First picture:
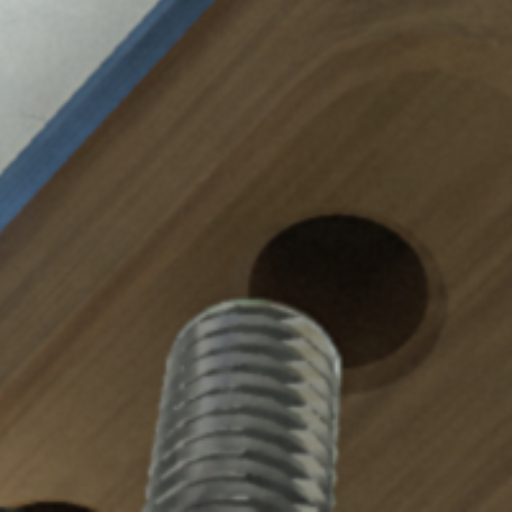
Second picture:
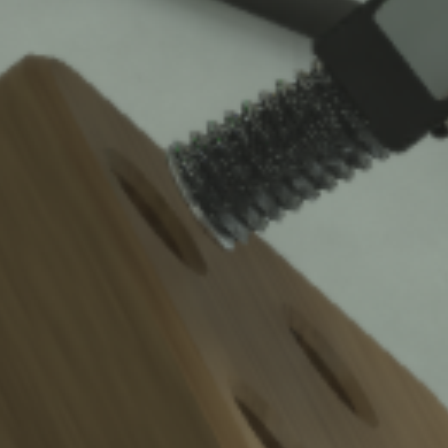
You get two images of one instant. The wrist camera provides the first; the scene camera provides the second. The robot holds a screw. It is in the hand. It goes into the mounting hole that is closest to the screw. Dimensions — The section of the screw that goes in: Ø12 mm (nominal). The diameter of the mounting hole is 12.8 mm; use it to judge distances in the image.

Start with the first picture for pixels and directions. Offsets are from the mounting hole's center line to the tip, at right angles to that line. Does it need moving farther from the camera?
No.
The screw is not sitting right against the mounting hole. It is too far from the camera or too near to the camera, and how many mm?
Too far from the camera, by 2.0 mm.
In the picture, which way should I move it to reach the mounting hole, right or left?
right
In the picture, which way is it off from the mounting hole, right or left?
left
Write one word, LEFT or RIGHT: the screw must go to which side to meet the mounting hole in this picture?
RIGHT
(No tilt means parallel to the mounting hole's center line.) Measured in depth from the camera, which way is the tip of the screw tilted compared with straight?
Toward the camera
